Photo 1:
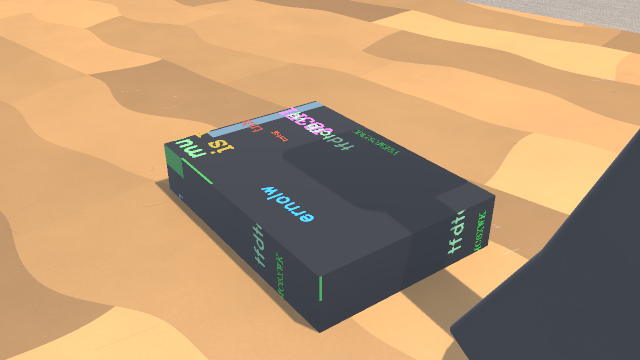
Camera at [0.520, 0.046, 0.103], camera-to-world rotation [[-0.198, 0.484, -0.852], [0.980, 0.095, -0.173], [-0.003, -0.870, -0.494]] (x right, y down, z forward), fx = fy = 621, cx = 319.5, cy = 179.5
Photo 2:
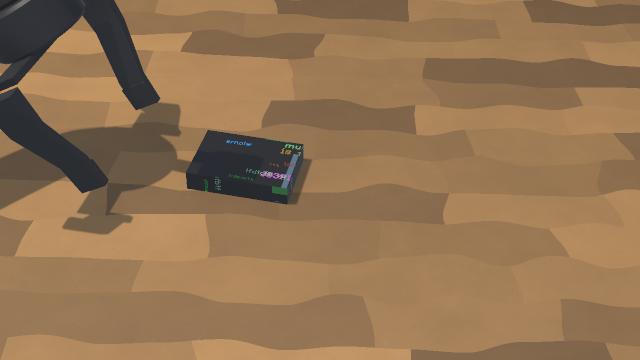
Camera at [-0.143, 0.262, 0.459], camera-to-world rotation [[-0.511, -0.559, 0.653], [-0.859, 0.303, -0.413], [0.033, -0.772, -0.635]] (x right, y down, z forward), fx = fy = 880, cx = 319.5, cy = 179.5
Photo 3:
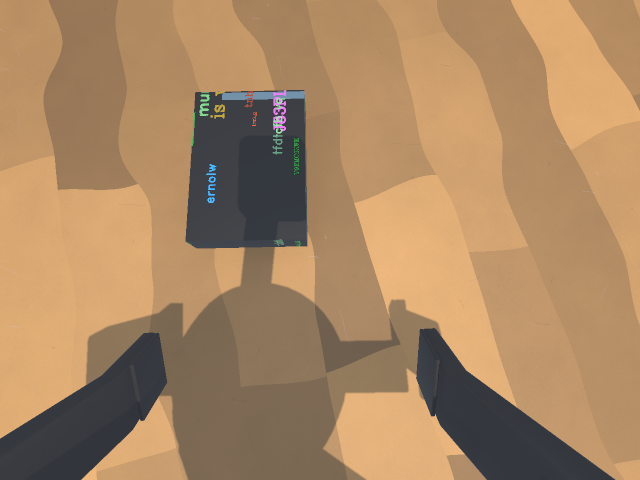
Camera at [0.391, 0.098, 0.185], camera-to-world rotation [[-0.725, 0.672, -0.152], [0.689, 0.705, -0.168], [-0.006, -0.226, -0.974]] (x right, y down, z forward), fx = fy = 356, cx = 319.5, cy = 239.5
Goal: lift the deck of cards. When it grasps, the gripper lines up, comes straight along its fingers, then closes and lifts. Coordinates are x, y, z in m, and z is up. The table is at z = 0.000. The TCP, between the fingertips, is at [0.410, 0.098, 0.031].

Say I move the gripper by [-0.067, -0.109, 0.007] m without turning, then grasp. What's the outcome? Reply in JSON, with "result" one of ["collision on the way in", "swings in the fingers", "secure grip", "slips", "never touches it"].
{"result": "never touches it"}

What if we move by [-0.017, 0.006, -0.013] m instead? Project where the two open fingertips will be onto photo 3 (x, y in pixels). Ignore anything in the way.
[214, 338] and [446, 334]

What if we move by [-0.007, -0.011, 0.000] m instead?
[160, 326] and [410, 322]

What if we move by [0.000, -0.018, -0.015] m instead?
[152, 324] and [379, 320]

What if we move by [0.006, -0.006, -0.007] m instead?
[151, 357] and [393, 353]
